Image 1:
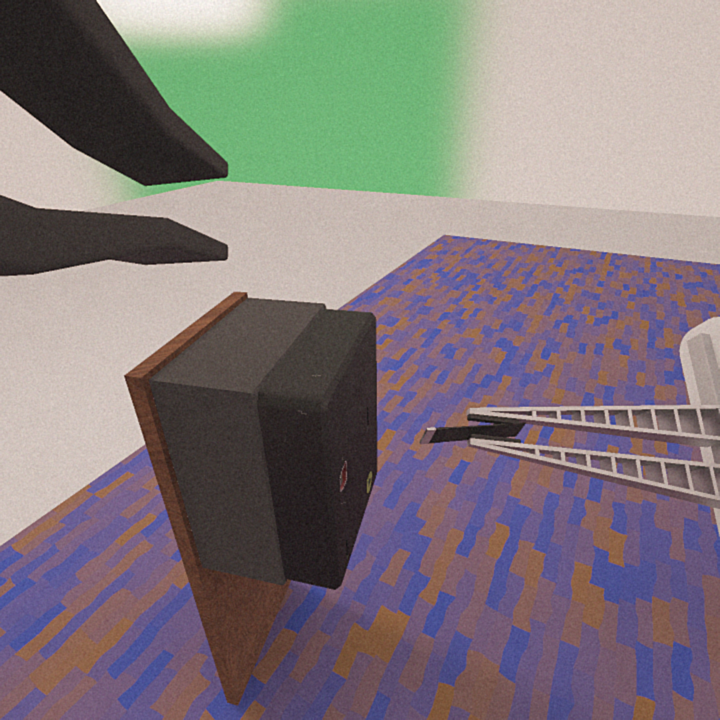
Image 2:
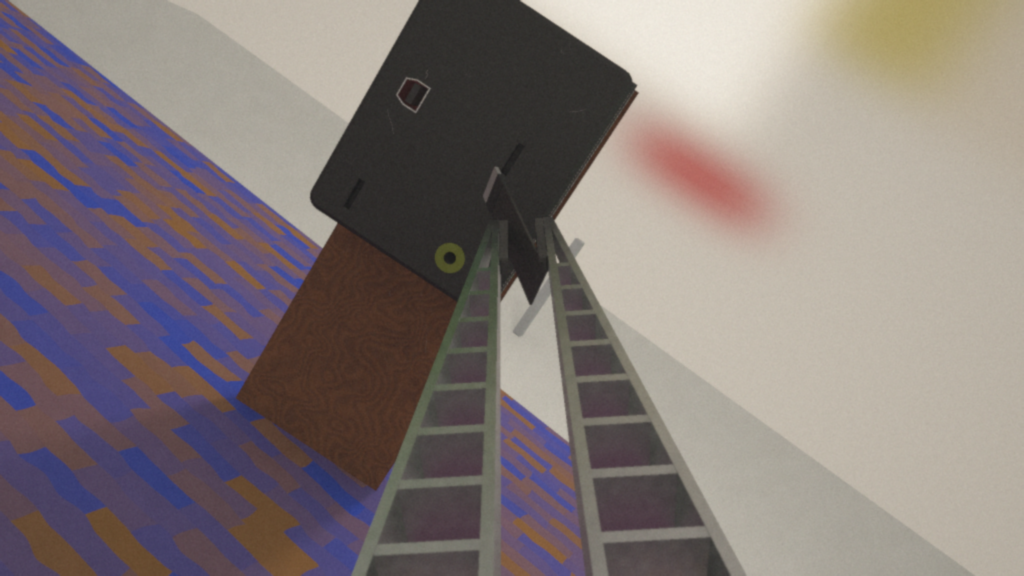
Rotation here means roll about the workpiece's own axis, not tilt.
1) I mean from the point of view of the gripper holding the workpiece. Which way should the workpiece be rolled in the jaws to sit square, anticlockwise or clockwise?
Anticlockwise
